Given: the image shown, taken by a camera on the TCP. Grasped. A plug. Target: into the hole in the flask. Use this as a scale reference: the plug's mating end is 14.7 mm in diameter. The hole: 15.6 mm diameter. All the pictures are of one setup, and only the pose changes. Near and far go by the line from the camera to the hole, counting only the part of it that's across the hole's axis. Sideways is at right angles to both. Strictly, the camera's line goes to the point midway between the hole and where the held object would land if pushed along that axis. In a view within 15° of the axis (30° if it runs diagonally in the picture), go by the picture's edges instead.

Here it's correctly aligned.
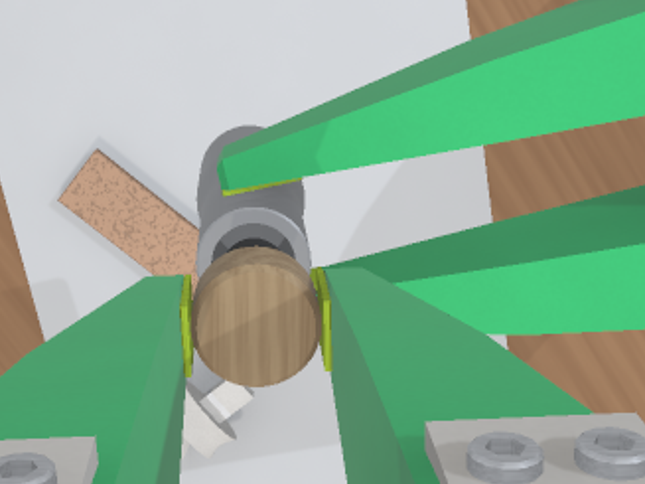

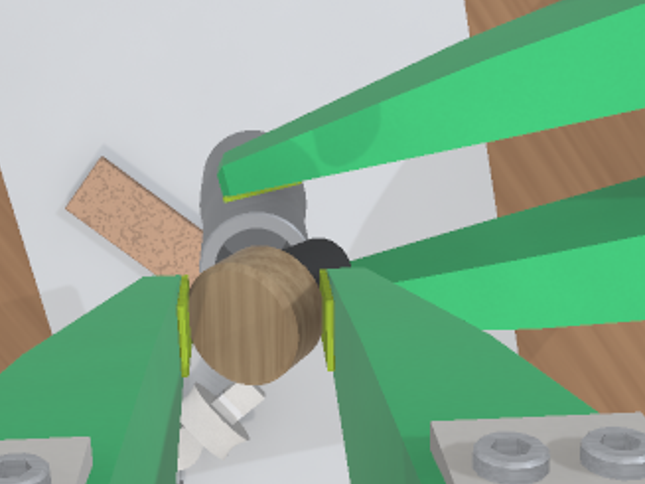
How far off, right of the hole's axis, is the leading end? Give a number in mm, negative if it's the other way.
12.0
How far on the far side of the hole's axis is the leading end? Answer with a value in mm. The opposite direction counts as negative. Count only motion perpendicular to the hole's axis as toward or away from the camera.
-0.7

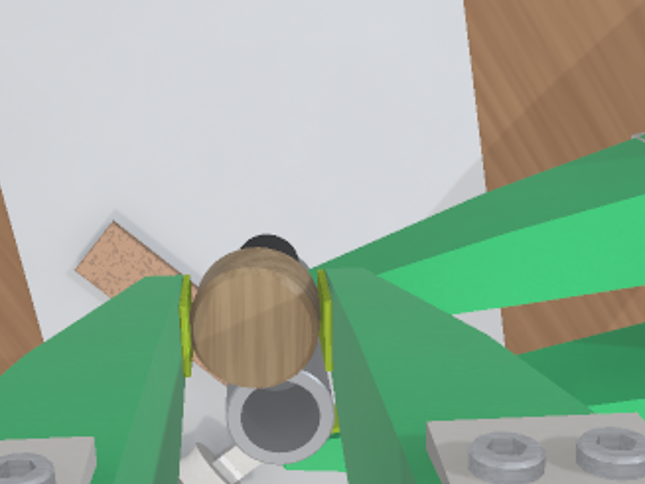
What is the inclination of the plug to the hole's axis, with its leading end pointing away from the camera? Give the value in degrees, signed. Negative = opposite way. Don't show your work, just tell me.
-2
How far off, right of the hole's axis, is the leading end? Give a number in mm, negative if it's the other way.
0.0
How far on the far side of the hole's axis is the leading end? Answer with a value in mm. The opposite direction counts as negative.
-32.3

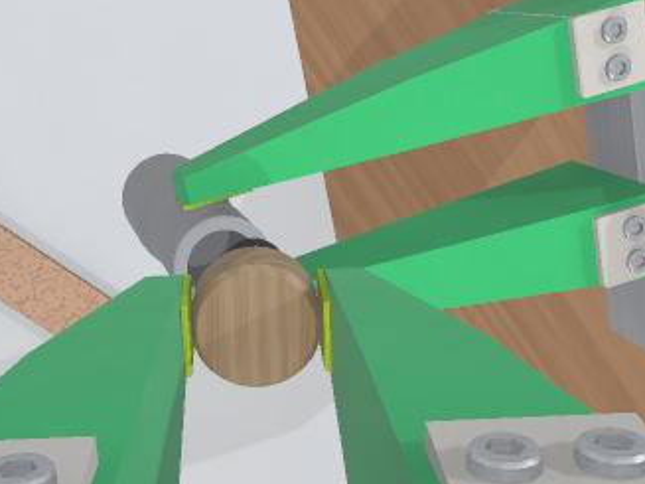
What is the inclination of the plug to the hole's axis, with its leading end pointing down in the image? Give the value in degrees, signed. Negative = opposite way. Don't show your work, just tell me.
-3
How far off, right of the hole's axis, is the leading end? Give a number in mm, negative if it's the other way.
-0.9
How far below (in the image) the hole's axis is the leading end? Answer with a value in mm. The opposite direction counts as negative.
-7.5

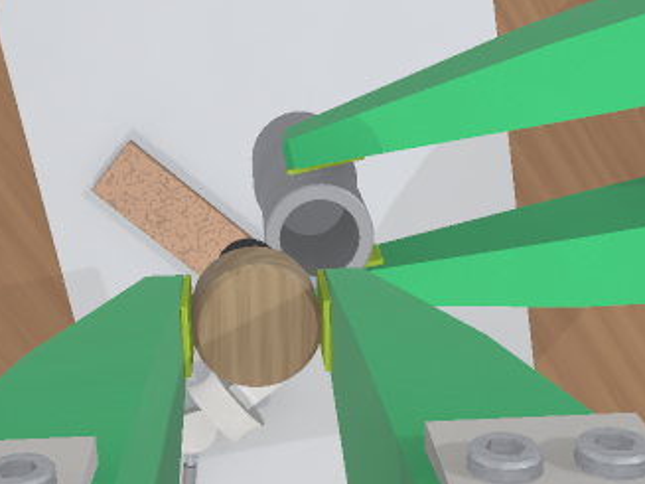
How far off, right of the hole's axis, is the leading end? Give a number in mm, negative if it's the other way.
-14.1

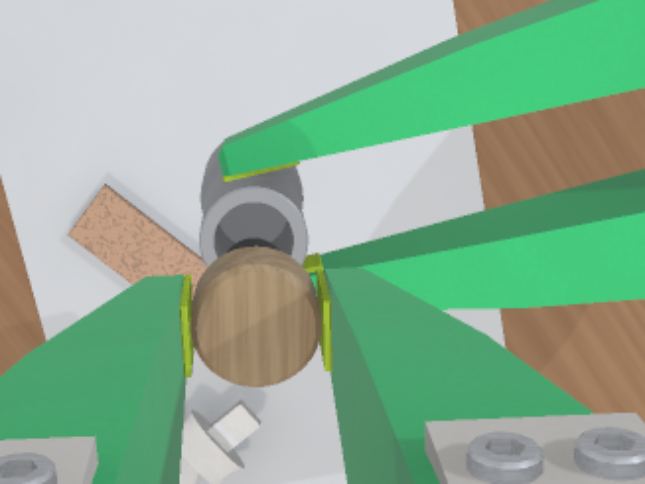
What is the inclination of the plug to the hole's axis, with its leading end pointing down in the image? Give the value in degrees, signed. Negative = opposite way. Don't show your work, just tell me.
-4
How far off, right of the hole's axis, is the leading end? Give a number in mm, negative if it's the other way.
-0.2
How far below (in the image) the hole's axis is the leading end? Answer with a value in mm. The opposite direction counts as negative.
1.7

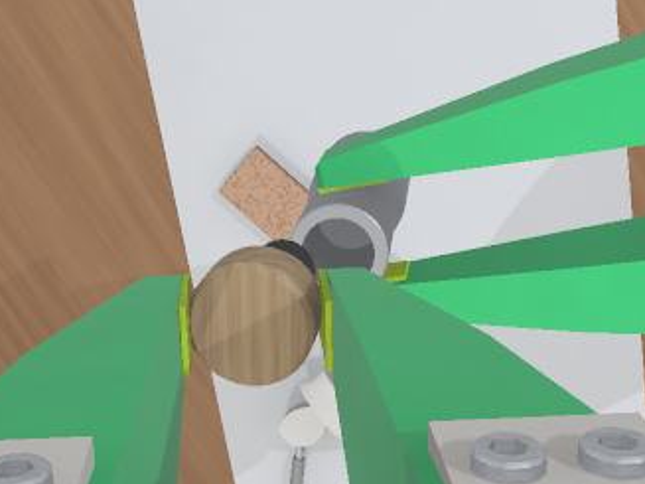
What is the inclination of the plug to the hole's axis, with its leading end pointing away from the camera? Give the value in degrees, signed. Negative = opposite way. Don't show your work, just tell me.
0
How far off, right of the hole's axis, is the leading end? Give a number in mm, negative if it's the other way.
-8.5
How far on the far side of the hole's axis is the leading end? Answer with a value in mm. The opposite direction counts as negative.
-3.6
